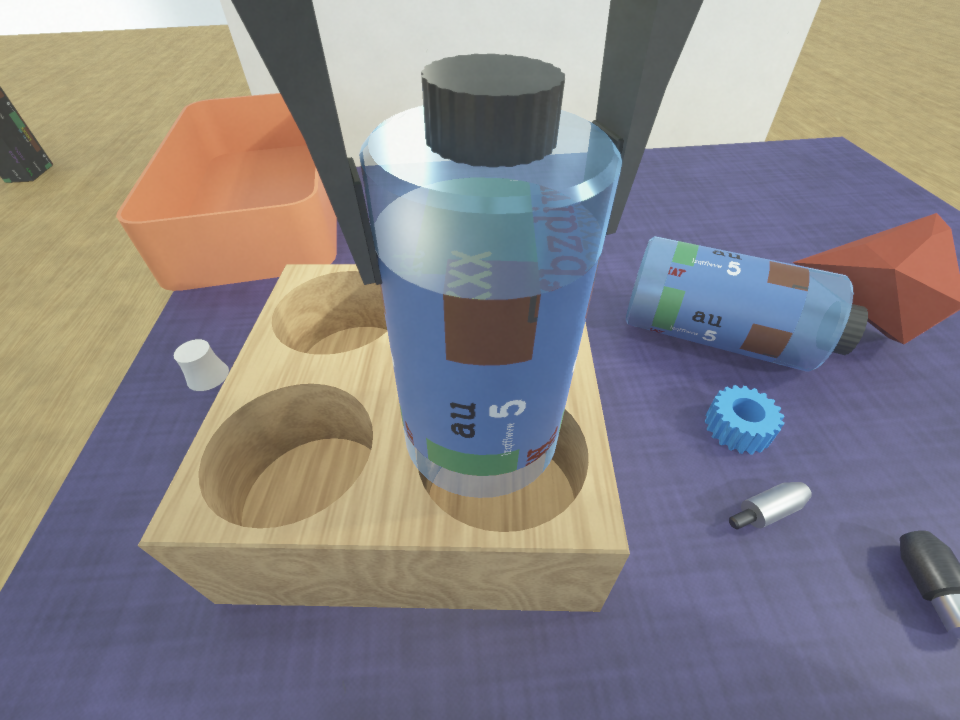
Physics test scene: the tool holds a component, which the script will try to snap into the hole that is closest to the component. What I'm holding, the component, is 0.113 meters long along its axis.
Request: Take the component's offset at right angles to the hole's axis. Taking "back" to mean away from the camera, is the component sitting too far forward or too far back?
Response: too far back

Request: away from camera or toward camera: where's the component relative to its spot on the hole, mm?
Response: away from camera, 4.4 mm

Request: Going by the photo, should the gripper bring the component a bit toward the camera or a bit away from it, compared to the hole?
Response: A bit toward the camera, 4.4 mm.

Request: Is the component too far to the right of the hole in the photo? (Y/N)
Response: N

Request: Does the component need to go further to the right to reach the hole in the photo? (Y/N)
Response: Y

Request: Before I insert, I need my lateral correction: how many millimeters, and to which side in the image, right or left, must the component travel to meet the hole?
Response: 7.4 mm, right

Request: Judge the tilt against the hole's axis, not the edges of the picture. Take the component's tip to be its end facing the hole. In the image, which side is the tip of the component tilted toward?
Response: Left
